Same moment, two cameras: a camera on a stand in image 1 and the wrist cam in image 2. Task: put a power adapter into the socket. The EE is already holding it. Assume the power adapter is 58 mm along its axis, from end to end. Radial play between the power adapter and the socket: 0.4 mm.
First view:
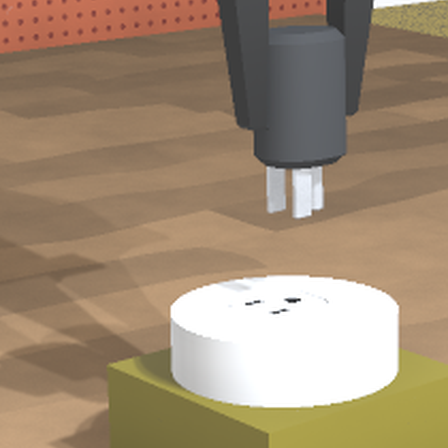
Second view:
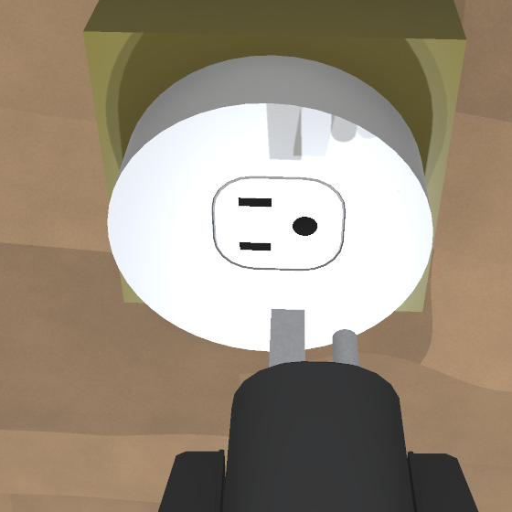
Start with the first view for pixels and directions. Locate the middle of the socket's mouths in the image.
[278, 303]
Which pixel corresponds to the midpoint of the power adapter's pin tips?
[301, 211]
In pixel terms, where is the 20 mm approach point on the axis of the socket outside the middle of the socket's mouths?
[278, 244]
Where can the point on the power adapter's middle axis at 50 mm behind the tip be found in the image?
[298, 55]
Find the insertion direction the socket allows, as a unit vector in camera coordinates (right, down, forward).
[0.02, 0.96, 0.28]
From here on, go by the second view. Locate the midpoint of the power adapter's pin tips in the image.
[314, 335]
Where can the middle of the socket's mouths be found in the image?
[278, 225]
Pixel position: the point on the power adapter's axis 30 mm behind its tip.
[316, 469]
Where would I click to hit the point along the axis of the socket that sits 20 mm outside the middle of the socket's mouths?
[274, 289]
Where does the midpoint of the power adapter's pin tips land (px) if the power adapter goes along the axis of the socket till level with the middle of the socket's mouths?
[314, 235]
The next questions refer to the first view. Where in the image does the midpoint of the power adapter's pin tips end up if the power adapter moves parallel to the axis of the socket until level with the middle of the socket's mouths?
[302, 300]
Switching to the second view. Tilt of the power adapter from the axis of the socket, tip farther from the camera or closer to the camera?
farther
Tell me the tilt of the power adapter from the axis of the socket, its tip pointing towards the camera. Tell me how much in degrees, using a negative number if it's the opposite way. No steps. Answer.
-2
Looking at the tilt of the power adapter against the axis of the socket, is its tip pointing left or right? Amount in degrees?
left, 1°
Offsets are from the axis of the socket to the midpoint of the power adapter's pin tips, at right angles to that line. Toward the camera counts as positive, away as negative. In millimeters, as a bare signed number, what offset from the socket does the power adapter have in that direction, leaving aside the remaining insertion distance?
-2.5
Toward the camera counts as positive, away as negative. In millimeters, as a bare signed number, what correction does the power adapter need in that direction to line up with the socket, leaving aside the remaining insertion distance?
2.5
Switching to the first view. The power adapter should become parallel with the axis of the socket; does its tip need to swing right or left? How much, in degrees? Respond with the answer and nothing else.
left, 1°
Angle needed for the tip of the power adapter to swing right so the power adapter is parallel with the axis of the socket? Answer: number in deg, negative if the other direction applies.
-1
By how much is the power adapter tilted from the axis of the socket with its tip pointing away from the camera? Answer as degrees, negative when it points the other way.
-2
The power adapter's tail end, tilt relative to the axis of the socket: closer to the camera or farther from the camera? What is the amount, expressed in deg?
farther, 2°
